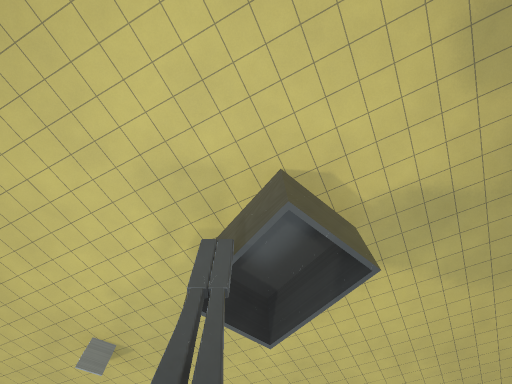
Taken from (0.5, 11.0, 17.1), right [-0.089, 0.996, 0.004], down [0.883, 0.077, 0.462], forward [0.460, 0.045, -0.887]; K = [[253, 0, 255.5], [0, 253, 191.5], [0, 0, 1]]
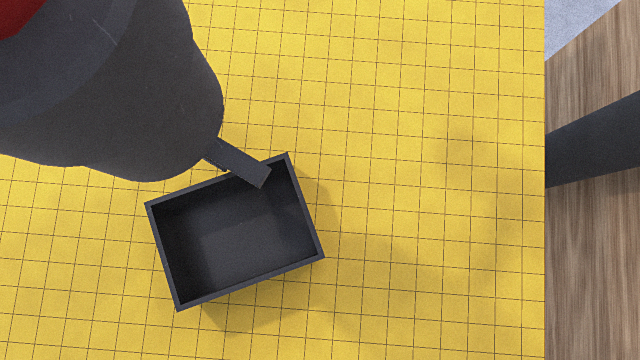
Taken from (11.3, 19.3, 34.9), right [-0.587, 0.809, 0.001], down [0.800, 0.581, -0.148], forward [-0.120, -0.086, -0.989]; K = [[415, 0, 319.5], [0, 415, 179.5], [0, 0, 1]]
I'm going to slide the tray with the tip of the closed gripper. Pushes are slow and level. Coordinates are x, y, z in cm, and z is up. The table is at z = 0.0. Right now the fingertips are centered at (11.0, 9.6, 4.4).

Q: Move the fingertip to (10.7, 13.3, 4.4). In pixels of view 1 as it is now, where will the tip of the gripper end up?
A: (275, 243)

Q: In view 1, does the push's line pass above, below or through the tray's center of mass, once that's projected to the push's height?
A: Above it

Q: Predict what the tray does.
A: It slides, and turns clockwise by about 25° (seen from above).
